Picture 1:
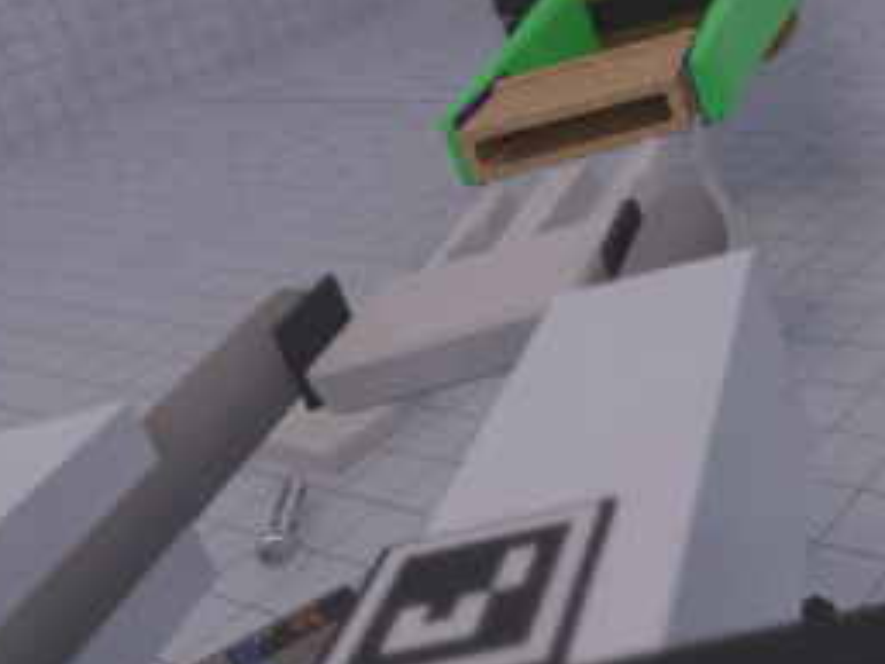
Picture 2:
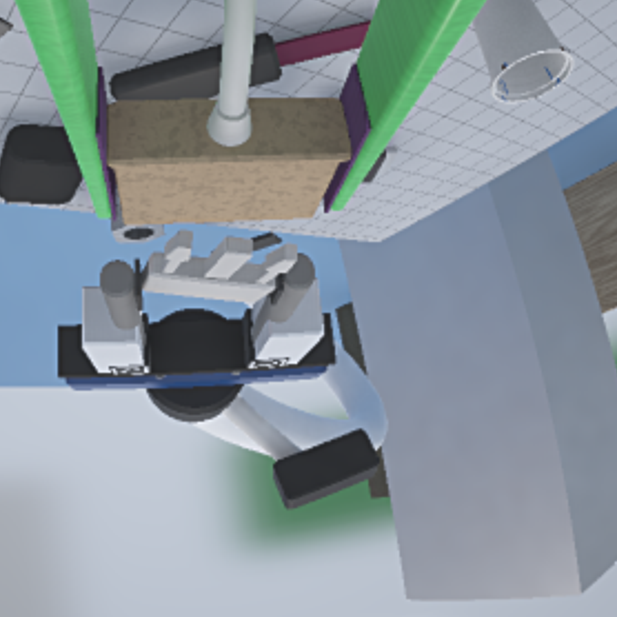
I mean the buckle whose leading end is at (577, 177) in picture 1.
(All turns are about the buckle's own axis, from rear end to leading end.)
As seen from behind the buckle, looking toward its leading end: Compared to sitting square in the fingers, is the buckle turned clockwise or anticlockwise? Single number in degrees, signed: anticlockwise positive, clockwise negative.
7
